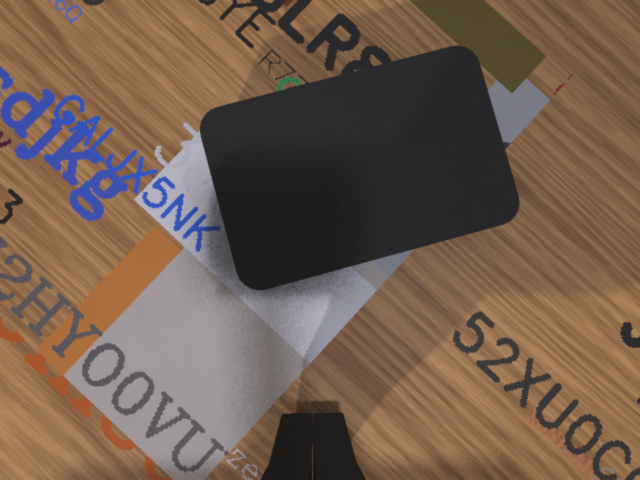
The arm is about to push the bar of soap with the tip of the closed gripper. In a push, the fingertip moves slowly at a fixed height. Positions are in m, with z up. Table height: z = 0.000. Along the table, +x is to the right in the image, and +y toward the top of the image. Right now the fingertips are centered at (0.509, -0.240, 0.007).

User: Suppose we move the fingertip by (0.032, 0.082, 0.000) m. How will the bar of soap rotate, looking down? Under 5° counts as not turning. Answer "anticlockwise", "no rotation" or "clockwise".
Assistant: anticlockwise

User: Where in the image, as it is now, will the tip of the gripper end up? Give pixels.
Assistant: (420, 161)

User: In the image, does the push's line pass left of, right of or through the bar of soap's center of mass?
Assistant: Right of it

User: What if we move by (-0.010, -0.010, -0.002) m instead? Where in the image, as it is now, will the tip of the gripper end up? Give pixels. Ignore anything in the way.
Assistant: (278, 475)

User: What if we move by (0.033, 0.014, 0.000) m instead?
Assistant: (426, 391)

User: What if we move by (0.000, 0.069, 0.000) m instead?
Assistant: (312, 203)
